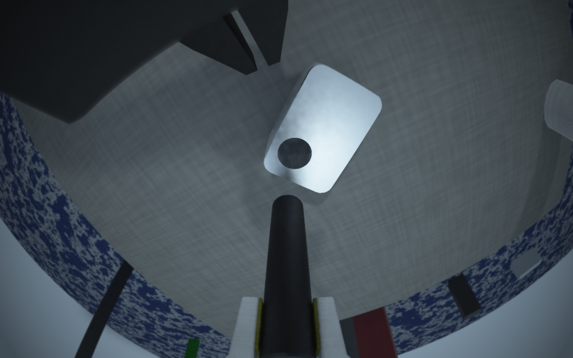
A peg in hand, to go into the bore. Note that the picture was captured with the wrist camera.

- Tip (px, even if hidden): (287, 207)
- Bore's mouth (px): (294, 153)
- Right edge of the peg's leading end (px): (301, 206)
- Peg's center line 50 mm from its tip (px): (287, 257)
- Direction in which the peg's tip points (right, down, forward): [0.00, -0.45, 0.89]
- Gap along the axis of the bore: 7.5 mm
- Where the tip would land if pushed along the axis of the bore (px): (287, 201)
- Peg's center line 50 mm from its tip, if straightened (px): (287, 260)

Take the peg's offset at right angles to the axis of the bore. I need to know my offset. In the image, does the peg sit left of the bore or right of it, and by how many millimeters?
Left of it, 5.4 mm

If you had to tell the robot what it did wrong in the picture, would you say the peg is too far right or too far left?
I'd say it's too far left.

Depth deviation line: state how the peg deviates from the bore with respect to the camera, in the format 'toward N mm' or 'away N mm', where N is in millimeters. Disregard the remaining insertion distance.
away 38.3 mm

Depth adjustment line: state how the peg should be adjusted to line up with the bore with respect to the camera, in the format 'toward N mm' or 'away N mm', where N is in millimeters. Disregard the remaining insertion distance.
toward 38.3 mm

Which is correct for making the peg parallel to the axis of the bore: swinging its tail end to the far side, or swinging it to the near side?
Far side
